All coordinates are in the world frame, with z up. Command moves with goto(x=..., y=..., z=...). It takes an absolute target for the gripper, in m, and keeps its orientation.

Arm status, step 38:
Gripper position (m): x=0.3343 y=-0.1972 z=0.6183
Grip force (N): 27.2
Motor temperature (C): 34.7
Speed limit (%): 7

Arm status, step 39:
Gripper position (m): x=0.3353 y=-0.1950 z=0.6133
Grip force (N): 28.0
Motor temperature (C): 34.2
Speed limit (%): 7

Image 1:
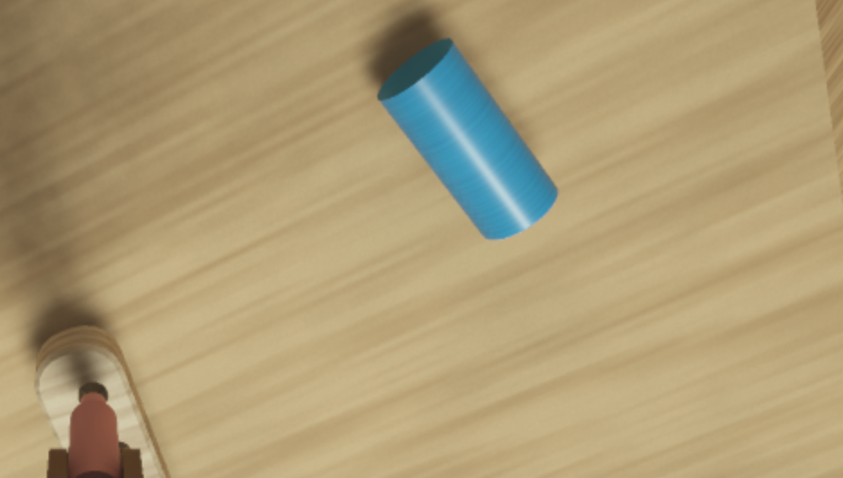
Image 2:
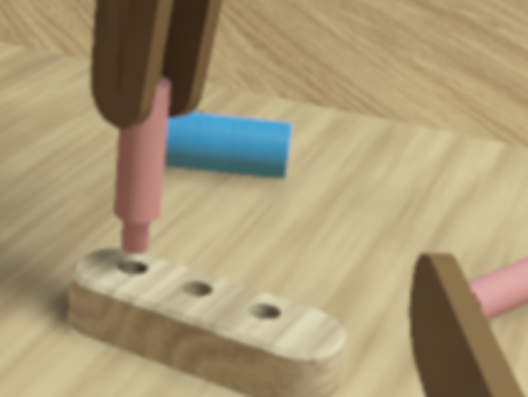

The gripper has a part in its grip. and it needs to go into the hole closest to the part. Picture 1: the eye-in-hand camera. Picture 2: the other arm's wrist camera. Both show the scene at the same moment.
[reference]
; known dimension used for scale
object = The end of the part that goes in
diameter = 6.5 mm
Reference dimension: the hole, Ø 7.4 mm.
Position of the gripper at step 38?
x=0.3343 y=-0.1972 z=0.6183
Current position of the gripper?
x=0.3353 y=-0.1950 z=0.6133
